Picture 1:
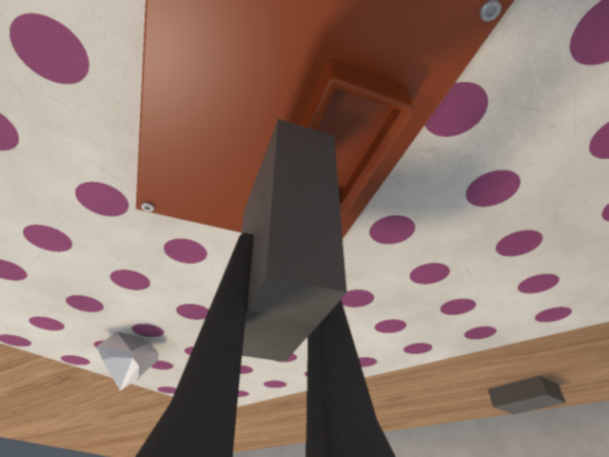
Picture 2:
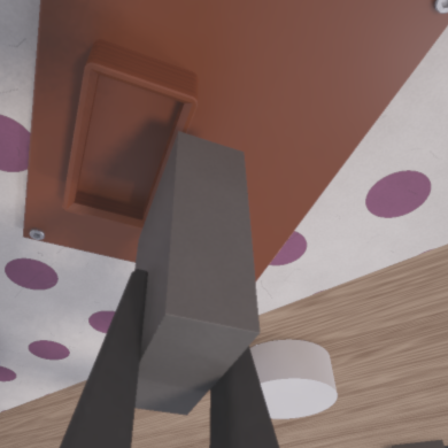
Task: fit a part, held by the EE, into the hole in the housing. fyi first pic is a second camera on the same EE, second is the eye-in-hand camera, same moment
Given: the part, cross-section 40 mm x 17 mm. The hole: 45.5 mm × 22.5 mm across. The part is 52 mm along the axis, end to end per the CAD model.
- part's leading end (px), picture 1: (284, 176)
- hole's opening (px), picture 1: (339, 157)
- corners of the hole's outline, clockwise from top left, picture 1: (336, 90), (402, 113), (342, 207), (288, 193)
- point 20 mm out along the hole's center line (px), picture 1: (343, 198)
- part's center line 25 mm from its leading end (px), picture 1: (281, 237)
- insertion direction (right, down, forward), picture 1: [0.00, -0.77, 0.64]
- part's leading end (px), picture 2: (186, 199)
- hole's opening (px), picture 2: (122, 162)
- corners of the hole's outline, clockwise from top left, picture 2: (96, 77), (184, 106), (141, 224), (72, 206)
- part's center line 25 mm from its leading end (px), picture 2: (182, 270)
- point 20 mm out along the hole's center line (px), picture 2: (113, 209)
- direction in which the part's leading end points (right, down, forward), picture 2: [0.00, -0.77, 0.64]
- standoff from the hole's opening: 13.0 mm
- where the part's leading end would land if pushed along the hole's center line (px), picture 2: (187, 170)
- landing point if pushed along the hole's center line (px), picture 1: (286, 150)

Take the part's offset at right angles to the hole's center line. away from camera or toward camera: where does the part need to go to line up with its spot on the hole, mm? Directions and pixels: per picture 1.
away from camera, 3.5 mm

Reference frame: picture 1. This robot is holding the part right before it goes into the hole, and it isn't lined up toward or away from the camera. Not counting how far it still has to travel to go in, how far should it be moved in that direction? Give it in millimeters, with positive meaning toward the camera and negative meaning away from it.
-3.5 mm

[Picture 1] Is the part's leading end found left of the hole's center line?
yes

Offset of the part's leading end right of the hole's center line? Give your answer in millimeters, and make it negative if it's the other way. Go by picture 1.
-18.5

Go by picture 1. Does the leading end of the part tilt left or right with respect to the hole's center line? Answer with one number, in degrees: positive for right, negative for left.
0

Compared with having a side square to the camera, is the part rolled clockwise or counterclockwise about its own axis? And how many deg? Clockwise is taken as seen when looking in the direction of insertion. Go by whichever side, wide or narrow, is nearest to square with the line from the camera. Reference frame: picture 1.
clockwise, 16°
